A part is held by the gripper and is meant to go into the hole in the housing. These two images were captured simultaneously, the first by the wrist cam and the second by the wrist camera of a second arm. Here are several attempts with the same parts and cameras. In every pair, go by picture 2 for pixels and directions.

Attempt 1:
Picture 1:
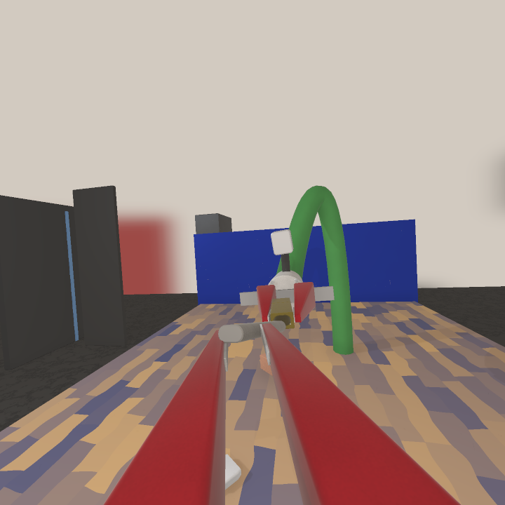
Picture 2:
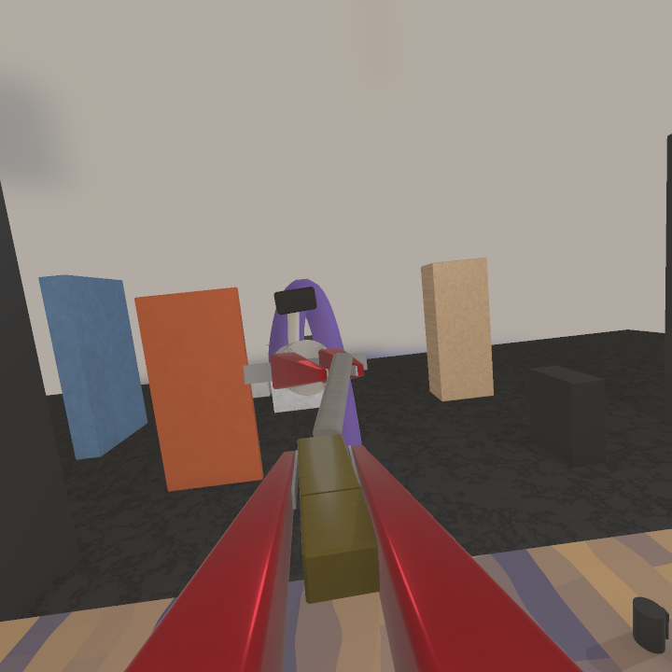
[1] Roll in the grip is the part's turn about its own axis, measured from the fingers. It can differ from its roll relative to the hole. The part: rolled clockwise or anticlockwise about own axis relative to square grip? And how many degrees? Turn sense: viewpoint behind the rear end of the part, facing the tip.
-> Clockwise, 6°
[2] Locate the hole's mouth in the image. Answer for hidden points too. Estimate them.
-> x=320, y=451
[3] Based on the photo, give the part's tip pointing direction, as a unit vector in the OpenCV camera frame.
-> [-0.11, 0.40, -0.91]

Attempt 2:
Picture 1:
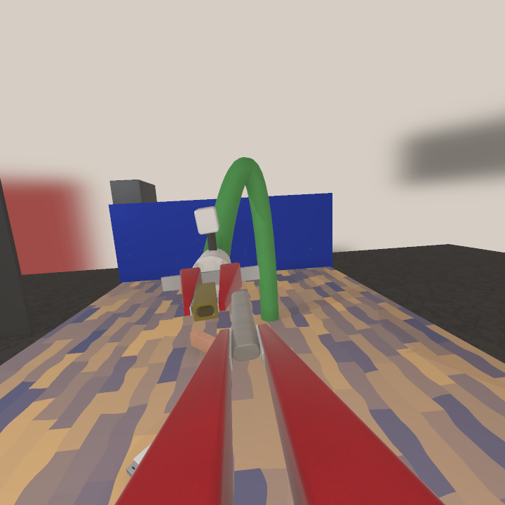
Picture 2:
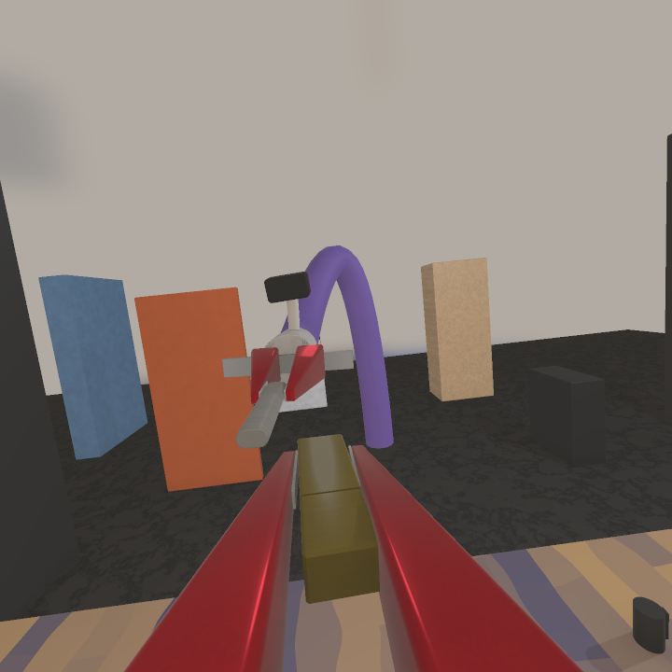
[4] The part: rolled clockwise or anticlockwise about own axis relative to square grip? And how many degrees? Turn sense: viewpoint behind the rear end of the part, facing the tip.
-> 0°
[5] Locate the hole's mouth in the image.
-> x=320, y=451
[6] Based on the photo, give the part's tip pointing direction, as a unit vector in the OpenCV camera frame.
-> [0.05, 0.11, -0.99]

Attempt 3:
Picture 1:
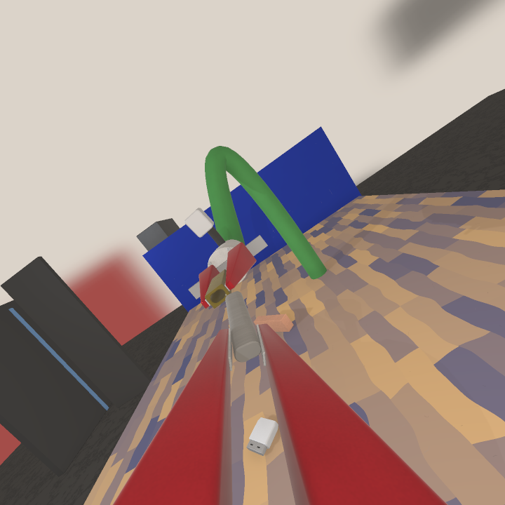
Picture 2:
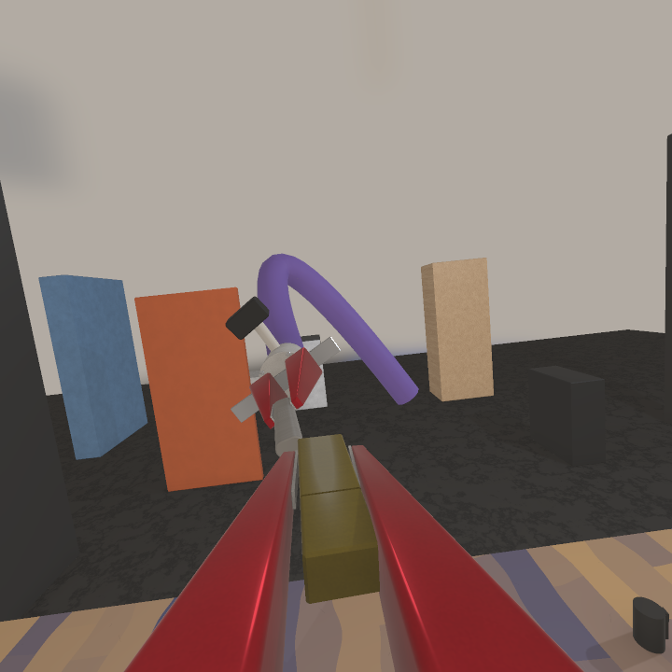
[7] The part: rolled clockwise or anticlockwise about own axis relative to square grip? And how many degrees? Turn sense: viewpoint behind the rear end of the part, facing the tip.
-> Anticlockwise, 16°
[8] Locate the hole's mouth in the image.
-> x=320, y=451
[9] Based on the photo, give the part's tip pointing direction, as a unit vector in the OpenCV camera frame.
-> [0.20, 0.05, -0.98]
